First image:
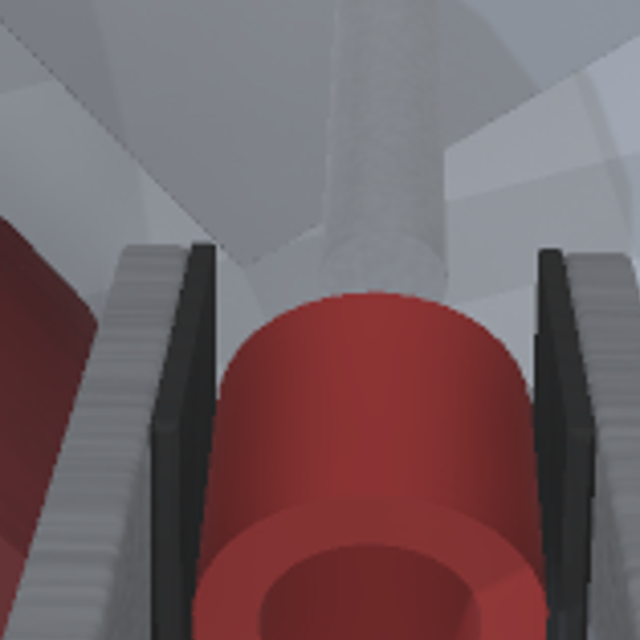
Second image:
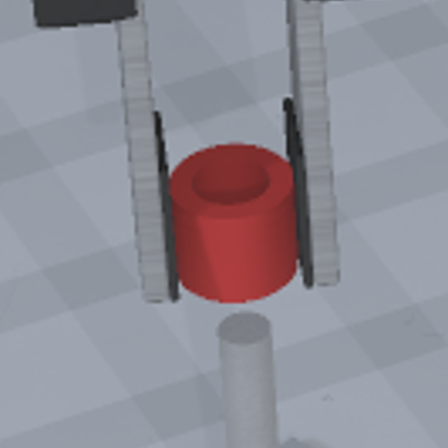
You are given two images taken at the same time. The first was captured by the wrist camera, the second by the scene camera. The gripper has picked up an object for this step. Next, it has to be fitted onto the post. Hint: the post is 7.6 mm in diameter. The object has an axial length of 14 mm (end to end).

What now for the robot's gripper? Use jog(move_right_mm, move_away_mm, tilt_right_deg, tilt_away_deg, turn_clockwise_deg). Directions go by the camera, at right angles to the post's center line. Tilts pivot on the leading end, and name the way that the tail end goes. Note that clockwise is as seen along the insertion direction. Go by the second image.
jog(0.5, -0.1, 0, 0, 0)
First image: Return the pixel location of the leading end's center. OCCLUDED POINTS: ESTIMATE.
(373, 411)
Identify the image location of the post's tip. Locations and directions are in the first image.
(383, 282)
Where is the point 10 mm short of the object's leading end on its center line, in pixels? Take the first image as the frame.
(371, 553)
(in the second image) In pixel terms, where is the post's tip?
(244, 328)
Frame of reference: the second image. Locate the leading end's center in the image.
(236, 266)
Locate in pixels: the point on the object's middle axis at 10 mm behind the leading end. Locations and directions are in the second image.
(232, 207)
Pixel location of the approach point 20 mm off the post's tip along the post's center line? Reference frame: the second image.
(236, 212)
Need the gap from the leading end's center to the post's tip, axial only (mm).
11 mm
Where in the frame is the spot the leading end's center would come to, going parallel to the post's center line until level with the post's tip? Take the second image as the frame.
(241, 328)
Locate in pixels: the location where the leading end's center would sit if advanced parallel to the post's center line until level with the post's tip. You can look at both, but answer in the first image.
(376, 281)
